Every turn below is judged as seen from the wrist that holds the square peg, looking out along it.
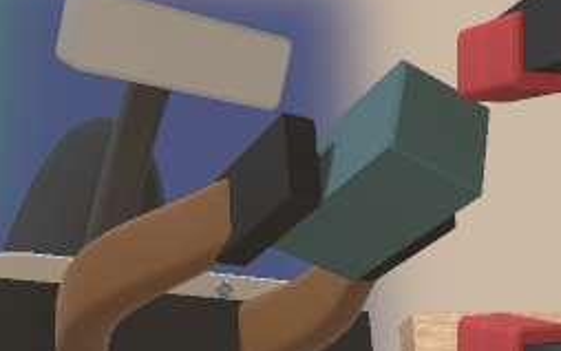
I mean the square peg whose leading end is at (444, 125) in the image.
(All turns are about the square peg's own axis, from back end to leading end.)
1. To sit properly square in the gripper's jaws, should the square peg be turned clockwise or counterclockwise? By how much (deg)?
16° clockwise
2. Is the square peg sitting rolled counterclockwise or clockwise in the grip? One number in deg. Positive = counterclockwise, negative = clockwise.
+16
